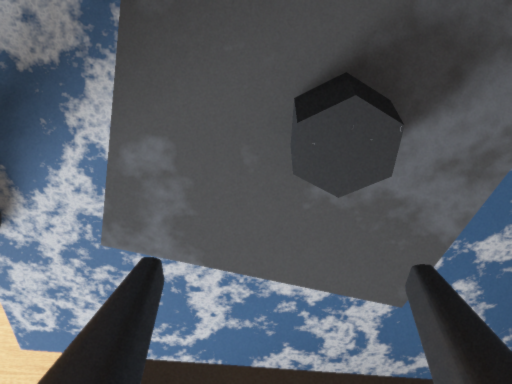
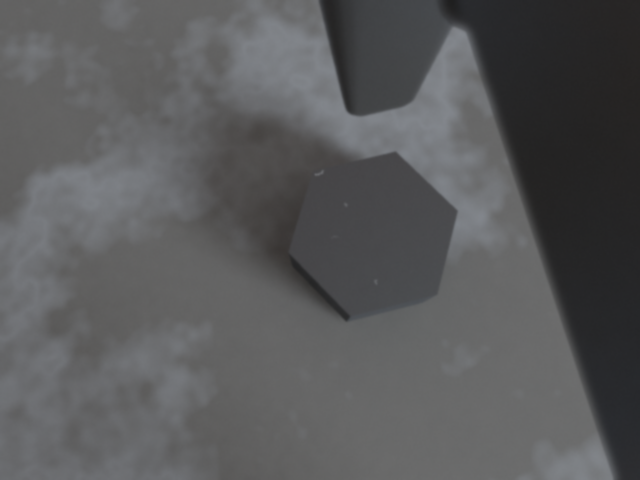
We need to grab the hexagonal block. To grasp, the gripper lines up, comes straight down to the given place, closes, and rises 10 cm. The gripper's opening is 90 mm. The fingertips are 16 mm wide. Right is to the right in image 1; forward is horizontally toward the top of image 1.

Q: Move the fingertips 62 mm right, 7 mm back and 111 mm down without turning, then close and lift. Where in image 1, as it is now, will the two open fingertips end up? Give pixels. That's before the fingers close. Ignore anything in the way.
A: (307, 138) and (460, 142)

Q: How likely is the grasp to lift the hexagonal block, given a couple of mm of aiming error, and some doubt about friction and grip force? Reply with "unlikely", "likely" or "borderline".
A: unlikely
